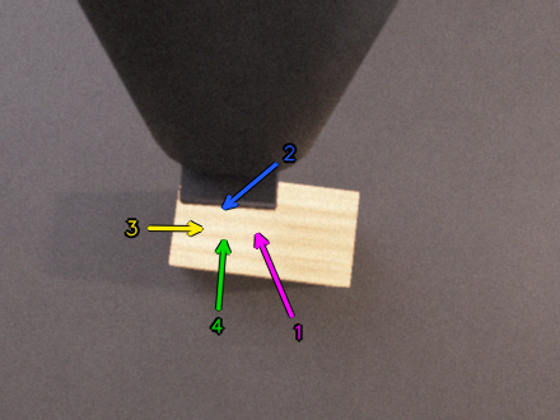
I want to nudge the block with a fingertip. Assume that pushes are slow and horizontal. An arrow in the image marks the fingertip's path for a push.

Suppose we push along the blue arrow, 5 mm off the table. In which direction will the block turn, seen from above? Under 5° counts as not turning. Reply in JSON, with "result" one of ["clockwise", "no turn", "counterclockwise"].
{"result": "counterclockwise"}
